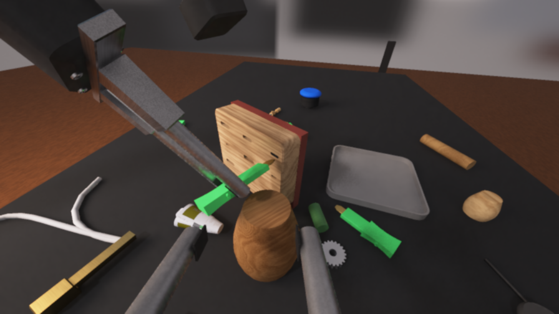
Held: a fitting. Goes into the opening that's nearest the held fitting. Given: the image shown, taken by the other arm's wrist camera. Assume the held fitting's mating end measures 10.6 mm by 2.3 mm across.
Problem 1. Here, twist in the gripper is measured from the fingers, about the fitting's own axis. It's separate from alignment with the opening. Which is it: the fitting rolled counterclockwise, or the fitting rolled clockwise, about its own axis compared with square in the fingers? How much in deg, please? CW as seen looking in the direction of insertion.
Unclear from this view: somewhere between 32° clockwise and 7° counterclockwise. A closer look or another angle would help.

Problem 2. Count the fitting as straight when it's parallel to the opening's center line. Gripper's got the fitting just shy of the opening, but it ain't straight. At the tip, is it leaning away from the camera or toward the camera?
Toward

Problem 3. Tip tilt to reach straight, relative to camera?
3° away from the camera.

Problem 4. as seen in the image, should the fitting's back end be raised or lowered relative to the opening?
it should be raised.

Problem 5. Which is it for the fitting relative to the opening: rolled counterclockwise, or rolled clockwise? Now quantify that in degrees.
Hard to tell from this view: somewhere between 2° clockwise and 37° counterclockwise. I'd look again from closer, or from another side.

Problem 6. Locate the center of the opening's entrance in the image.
(274, 155)

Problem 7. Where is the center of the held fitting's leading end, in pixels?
(273, 159)

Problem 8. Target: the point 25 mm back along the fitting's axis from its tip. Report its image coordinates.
(254, 172)

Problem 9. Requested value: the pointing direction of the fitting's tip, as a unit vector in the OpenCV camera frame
[0.69, -0.47, 0.55]

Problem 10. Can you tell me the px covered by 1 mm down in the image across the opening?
1.0

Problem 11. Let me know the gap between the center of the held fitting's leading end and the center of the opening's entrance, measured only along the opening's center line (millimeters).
2.1

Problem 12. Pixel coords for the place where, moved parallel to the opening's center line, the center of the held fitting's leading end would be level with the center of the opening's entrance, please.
(274, 158)
